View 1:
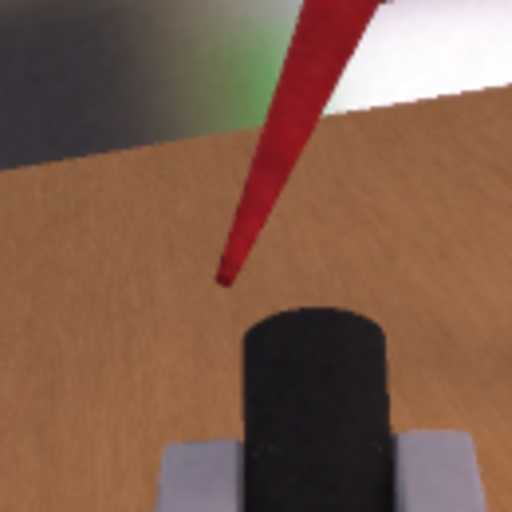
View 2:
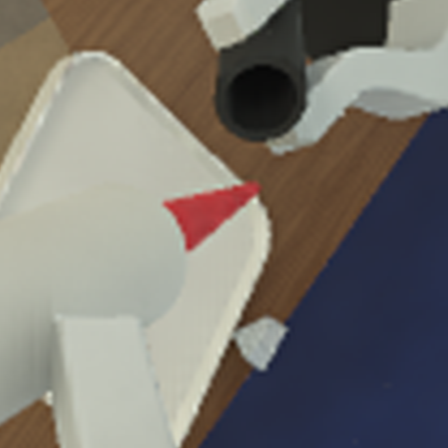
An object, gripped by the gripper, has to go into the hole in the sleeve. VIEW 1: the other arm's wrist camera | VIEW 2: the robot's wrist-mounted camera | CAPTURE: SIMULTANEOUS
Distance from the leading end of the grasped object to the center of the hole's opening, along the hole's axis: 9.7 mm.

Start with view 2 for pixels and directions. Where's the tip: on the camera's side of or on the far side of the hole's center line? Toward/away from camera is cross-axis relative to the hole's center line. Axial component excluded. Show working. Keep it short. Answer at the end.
View 2: tip at [253, 188], hole at [260, 99]
View 1: tip at [223, 280], hole at [313, 339]
Let g be the gap along the axis, d the offset away from view 2's camera, and s the offset to the right in view 2
s ≈ -0.8 mm
In view 2 it looks 12.9 mm out along the axis: 0.3 g + 0.95 d + 0.01 s = 12.9
In view 1 it looks 6.3 mm out along the axis: 0.9 g - 0.2 d + 0.4 s = 6.3
Solving: g = 9.7 mm, d = 10.5 mm
=> far side

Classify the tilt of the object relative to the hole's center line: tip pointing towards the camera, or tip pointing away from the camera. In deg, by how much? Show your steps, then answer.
Tip at [253, 188]
50 mm back along its center line: [127, 251]
If it were straight, that would be at [251, 350]
The difference has a component of 86.8 px towards the camera
At about 7.89 px/mm, that's 86.8 / 7.89 = 11.0 mm
Its rear end leans asin(11.0 / 50) = 13° that way, so its tip points away from the camera
=> away, 13°

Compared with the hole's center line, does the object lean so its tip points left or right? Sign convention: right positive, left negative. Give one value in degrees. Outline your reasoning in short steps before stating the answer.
Tip at [253, 188]
50 mm back along its center line: [127, 251]
If it were straight, that would be at [251, 350]
The difference has a component of 123.6 px left
At about 9.01 px/mm, that's 123.6 / 9.01 = 13.7 mm
Its rear end leans asin(13.7 / 50) = 16° that way, so its tip points right
=> 16
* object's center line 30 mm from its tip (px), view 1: [308, 78]
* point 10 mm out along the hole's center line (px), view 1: [310, 247]
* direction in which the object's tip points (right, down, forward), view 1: [-0.29, 0.86, -0.42]
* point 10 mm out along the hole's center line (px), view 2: [260, 120]
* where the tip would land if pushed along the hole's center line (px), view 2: [254, 165]
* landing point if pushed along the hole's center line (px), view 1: [224, 367]
